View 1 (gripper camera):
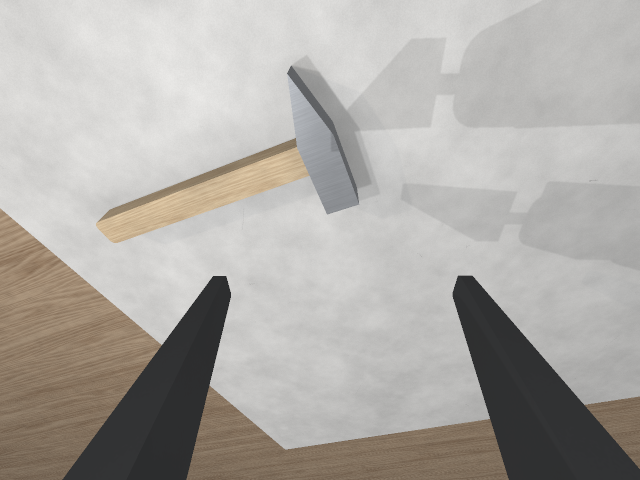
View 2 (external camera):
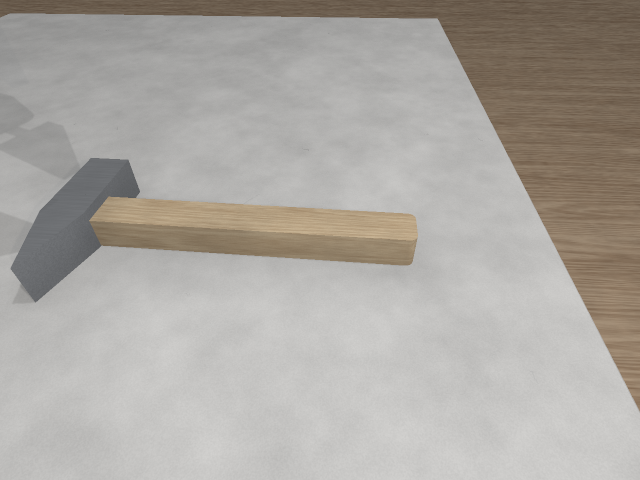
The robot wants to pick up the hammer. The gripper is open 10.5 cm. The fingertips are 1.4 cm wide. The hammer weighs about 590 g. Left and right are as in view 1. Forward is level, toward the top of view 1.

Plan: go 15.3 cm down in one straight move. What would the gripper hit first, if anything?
The hammer
